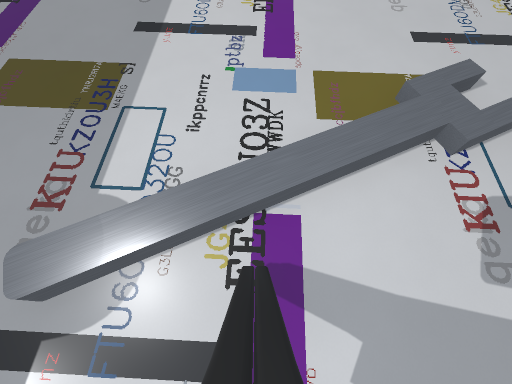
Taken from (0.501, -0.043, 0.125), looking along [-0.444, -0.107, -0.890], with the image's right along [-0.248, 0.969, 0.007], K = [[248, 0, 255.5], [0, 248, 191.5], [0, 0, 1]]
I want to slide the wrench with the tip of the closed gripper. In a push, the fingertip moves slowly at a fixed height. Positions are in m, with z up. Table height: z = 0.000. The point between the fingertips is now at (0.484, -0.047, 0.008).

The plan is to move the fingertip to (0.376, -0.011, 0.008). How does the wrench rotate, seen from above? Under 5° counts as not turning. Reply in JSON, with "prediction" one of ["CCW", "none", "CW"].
{"prediction": "none"}

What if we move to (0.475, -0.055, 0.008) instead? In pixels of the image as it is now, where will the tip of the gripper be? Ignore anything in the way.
(244, 252)

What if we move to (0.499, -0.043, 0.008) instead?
(257, 314)

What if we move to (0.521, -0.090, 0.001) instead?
(135, 341)
